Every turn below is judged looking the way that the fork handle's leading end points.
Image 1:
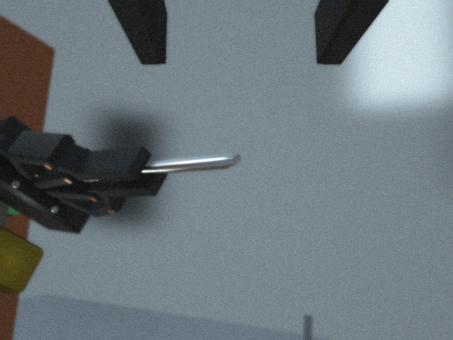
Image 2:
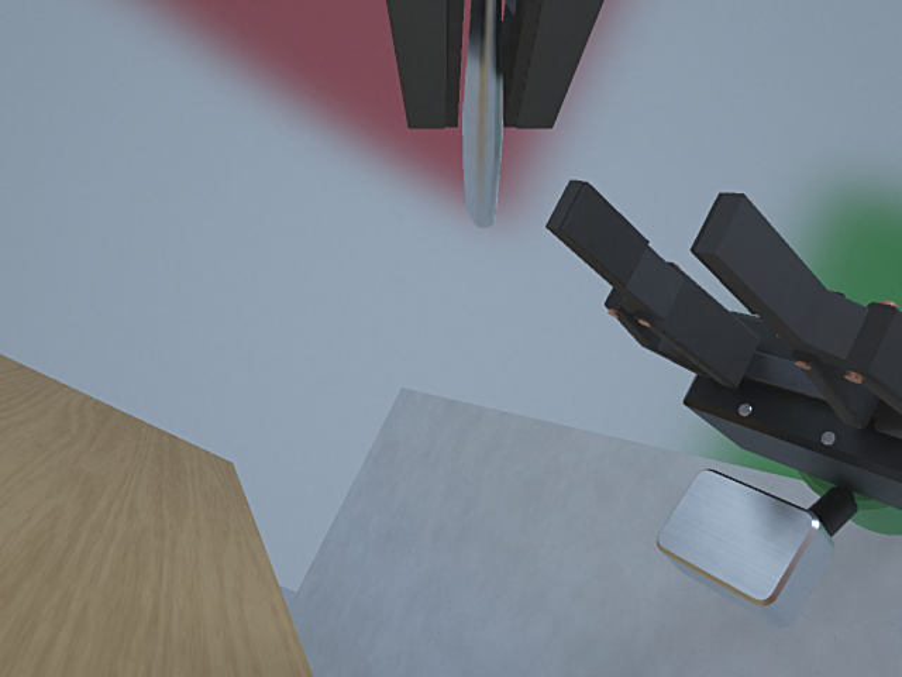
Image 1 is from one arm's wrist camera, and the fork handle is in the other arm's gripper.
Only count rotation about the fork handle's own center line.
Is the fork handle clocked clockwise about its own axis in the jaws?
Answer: No
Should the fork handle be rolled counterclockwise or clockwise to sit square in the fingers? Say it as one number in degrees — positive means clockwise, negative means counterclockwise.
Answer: 26
